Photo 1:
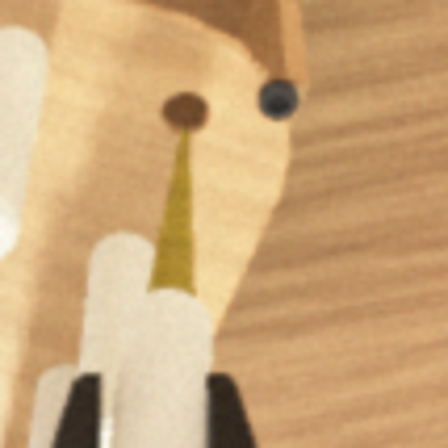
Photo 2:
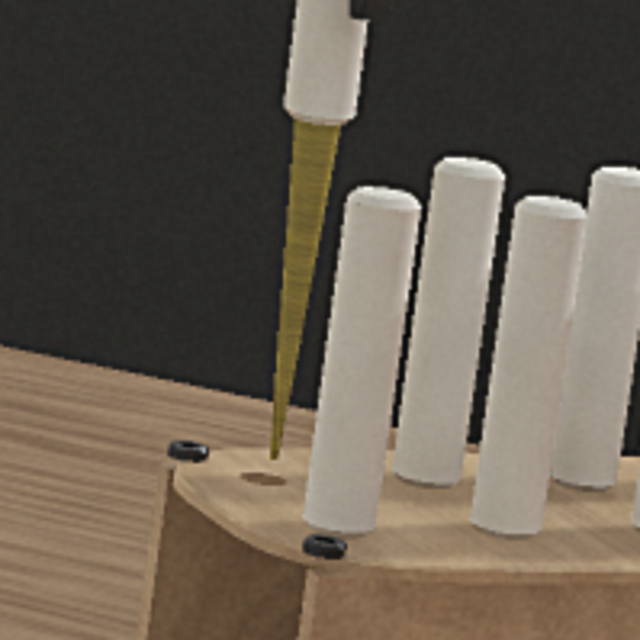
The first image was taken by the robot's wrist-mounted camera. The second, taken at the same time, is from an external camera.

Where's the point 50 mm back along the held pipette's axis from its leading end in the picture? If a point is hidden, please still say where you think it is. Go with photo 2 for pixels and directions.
(326, 60)

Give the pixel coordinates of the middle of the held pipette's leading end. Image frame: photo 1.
(185, 132)

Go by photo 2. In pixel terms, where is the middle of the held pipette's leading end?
(273, 458)

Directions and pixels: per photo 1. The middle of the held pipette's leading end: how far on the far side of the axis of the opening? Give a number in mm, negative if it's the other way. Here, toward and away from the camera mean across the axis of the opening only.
1.3

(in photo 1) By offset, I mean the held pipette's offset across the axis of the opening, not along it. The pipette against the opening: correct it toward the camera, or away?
toward the camera

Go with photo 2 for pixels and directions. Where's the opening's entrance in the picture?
(263, 479)

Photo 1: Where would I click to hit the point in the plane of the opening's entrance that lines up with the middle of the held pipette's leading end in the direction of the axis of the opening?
(185, 123)

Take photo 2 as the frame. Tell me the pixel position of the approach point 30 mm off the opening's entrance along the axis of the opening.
(296, 239)

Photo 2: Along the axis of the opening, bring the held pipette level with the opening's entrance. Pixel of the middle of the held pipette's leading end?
(271, 478)

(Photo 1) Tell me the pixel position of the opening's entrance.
(185, 113)

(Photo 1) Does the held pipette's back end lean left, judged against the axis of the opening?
yes

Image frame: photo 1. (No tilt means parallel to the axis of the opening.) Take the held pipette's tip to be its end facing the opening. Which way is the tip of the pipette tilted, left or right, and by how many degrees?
Right, 1.7 degrees

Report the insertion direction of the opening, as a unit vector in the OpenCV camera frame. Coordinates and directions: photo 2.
[-0.14, 0.98, 0.14]

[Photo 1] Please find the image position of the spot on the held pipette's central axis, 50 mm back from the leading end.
(165, 360)

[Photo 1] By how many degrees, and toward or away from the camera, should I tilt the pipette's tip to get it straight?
2.2 degrees, toward the camera.
